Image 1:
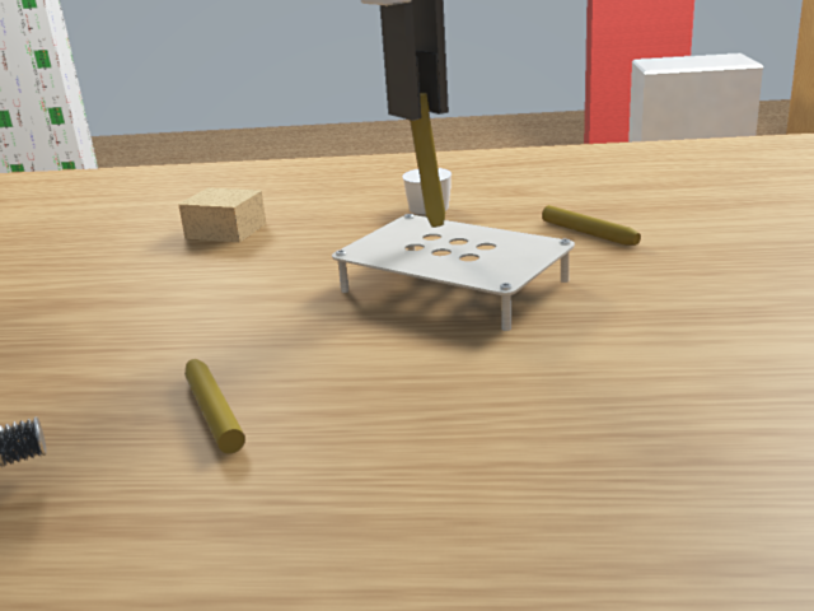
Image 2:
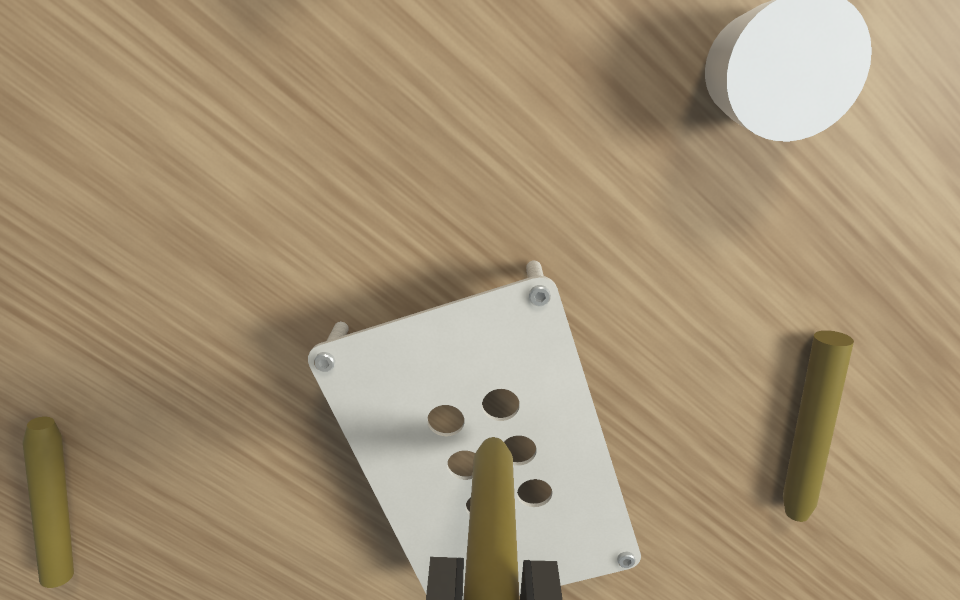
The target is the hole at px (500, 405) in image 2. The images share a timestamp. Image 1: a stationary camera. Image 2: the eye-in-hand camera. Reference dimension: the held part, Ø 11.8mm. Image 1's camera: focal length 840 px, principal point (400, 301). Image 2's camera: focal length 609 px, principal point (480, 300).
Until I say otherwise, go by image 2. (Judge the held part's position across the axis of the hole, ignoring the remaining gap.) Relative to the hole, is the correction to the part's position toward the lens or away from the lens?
Toward the lens

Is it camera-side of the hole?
No.

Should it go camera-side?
Yes.

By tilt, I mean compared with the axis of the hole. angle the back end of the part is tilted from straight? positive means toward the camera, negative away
+8°

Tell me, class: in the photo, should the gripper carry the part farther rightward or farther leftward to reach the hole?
It should carry it farther rightward.

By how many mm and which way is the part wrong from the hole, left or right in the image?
2.8 mm left
